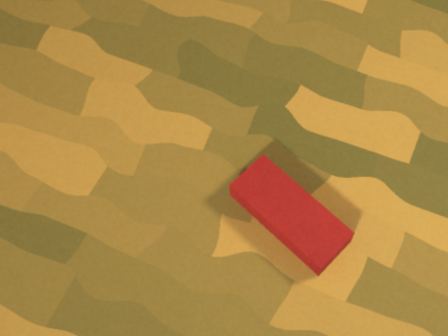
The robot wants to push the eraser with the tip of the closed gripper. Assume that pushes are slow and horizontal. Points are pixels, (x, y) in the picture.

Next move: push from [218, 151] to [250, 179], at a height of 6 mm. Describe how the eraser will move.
It slides along with almost no turn.
